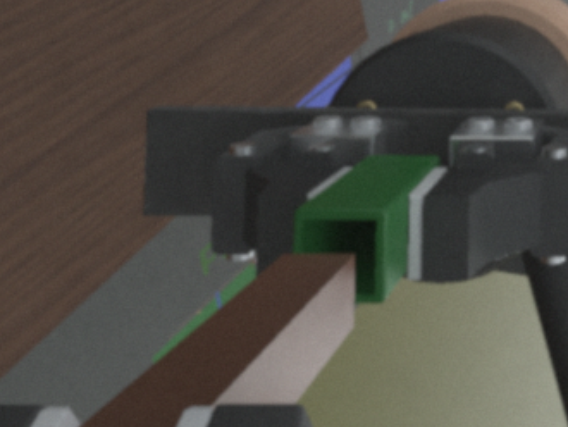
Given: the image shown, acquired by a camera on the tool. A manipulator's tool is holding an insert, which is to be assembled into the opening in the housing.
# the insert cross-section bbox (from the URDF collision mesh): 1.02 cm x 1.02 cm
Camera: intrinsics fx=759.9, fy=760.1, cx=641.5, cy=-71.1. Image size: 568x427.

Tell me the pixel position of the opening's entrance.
(338,257)
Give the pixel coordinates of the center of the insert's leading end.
(320,288)
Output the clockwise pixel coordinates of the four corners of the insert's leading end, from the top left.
(289,256), (352,256), (351,320), (288,320)
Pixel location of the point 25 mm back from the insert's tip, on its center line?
(226,387)
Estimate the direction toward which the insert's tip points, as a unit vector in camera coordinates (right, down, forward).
[-0.01, 0.04, 1.00]
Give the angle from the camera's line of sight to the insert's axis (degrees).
31°
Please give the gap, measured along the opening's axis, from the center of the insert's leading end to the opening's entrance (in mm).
7 mm
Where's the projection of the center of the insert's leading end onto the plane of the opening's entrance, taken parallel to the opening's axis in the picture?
(340,267)
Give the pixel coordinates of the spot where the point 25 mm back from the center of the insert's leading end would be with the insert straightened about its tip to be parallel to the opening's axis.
(226,387)
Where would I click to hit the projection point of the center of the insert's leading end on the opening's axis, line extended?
(318,277)
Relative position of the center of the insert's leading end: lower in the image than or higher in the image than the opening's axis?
lower
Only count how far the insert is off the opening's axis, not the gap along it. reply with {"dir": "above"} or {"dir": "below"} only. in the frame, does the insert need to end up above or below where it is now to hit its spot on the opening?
{"dir": "above"}
